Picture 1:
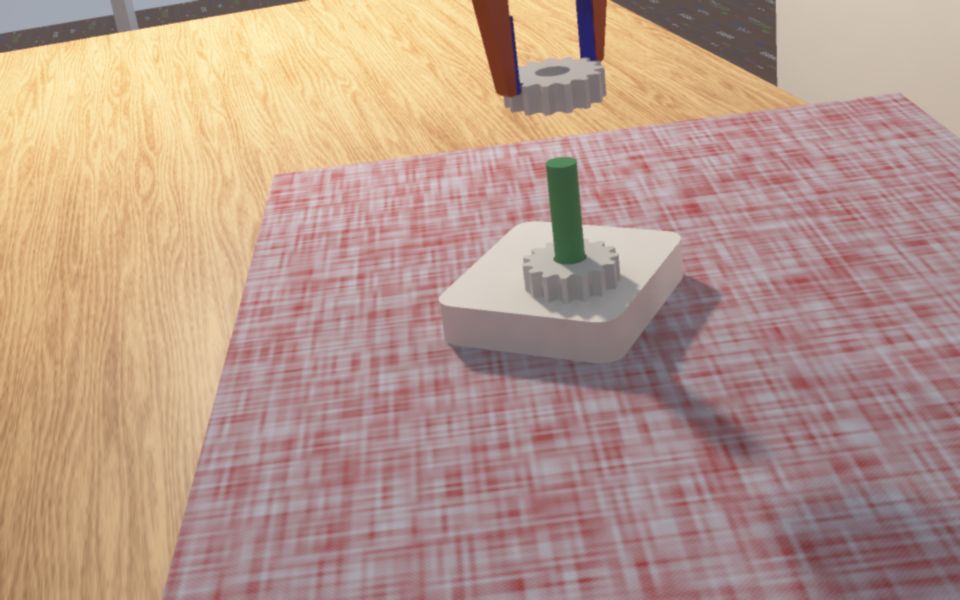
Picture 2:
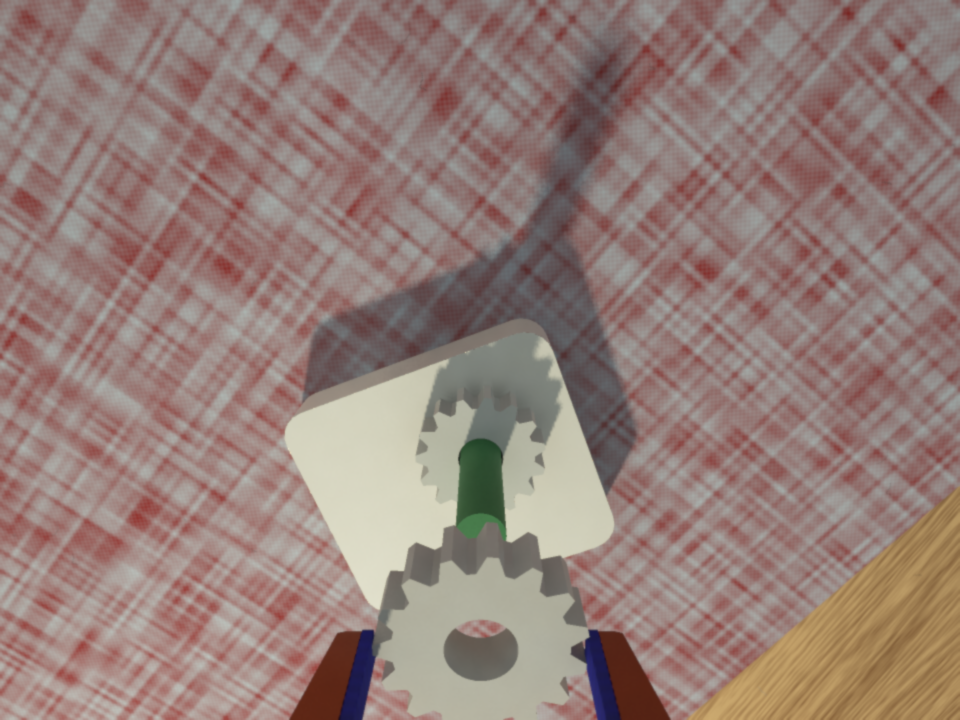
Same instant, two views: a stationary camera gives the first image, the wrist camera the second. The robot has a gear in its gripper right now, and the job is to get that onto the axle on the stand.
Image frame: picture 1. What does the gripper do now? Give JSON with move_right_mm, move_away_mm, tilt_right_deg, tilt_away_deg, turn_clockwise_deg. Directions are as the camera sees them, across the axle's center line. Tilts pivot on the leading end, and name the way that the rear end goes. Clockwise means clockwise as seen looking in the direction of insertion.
{"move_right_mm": 0.0, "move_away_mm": 0.0, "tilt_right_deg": 0, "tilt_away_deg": 0, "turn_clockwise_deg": 0}
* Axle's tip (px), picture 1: (561, 162)
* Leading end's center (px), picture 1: (555, 99)
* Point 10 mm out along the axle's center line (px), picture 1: (558, 139)
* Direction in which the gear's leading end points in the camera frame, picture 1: [0.12, 0.90, 0.43]
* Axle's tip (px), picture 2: (480, 536)
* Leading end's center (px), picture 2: (480, 609)
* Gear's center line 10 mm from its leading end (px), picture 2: (481, 644)
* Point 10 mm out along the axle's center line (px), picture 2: (480, 560)
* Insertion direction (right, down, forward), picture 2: [0.00, -0.29, 0.96]
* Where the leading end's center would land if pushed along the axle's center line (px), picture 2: (480, 536)
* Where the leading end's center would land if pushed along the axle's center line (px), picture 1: (561, 162)
